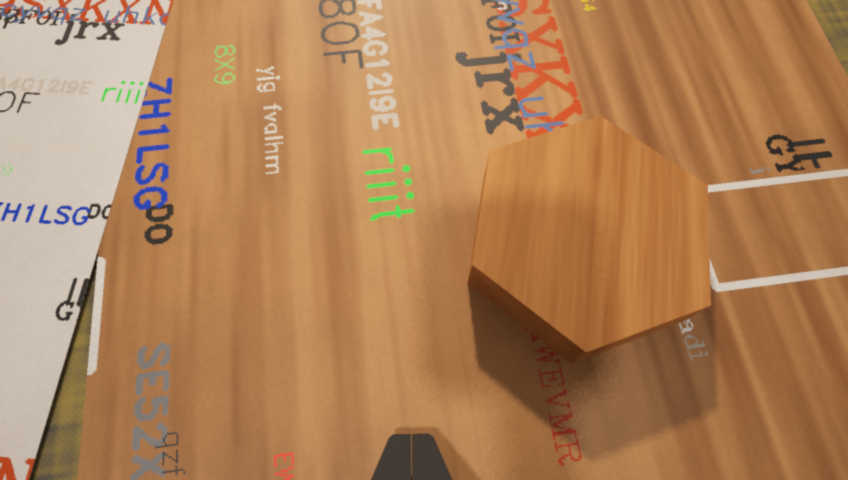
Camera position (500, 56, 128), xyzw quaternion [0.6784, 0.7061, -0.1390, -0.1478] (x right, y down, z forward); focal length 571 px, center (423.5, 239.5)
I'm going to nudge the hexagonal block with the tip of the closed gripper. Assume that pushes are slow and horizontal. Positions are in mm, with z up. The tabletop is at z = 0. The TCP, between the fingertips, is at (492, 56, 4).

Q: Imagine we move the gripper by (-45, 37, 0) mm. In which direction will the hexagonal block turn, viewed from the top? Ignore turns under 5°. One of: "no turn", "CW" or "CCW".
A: no turn

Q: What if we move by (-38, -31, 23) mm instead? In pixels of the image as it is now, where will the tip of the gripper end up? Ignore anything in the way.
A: (260, 220)
